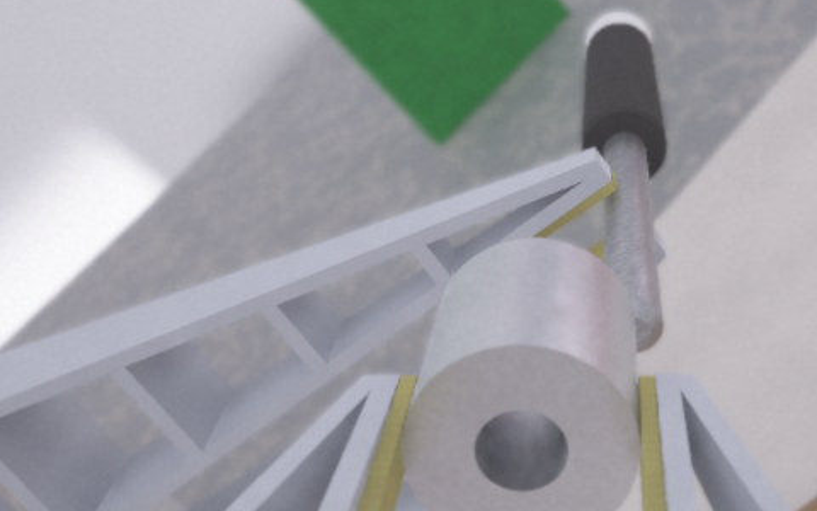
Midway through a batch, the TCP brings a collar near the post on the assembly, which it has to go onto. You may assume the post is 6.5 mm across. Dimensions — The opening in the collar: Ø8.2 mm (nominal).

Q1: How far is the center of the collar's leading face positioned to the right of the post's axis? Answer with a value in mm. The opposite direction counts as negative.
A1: -10.3

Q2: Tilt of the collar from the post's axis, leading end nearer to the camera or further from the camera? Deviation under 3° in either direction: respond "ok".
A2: ok

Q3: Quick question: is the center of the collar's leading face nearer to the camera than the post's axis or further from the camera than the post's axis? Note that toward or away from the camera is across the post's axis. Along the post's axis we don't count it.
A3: nearer

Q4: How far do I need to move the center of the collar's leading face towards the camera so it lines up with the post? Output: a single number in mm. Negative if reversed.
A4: -1.0

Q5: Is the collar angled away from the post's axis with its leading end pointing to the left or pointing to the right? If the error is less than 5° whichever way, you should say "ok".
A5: ok

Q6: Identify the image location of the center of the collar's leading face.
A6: [536, 327]

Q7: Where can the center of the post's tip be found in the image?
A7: [633, 333]

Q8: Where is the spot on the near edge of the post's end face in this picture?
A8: [634, 317]

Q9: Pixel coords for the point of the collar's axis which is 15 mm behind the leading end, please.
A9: [526, 411]

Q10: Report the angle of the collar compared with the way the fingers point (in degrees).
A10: 1.7°

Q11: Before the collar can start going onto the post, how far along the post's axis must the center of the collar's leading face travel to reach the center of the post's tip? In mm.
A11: 0.9 mm

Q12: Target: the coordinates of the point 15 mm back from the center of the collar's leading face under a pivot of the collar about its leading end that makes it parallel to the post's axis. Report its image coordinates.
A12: [526, 411]

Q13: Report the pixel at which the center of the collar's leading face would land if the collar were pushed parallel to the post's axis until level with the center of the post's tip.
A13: [536, 322]
